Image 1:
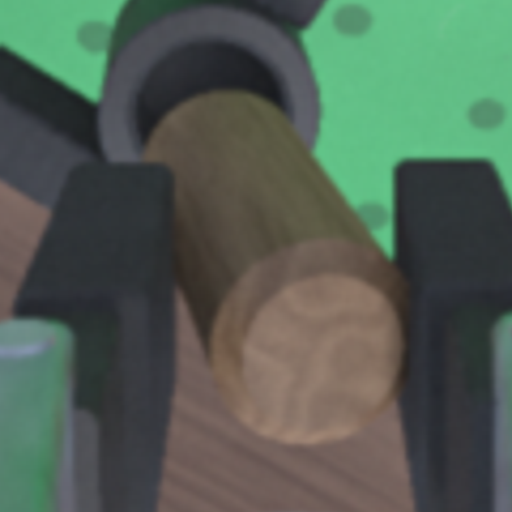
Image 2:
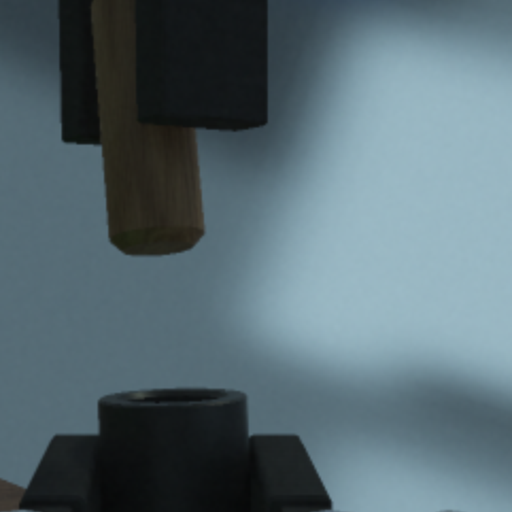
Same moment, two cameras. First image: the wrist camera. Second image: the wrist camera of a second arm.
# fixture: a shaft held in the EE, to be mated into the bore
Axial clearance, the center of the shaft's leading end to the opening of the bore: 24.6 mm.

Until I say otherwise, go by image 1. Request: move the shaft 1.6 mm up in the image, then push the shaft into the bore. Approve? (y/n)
No. That move goes the wrong way. Tilt the shaft's back end 8° left, pivoting on its tip. Move the shaft 1.6 mm down in the image. Then push it straight in.
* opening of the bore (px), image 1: (210, 115)
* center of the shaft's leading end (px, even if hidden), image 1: (219, 164)
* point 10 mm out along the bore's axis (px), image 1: (212, 139)
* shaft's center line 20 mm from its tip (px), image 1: (258, 236)
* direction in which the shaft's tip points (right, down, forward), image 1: [-0.25, -0.15, 0.96]
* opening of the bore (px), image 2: (172, 396)
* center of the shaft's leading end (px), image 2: (158, 248)
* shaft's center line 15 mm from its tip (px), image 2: (150, 161)
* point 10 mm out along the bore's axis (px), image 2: (170, 336)
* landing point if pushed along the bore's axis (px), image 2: (162, 396)
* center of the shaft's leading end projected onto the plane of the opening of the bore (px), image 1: (214, 101)
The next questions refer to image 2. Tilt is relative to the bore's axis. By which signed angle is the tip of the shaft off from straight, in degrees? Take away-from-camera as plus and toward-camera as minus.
-8°
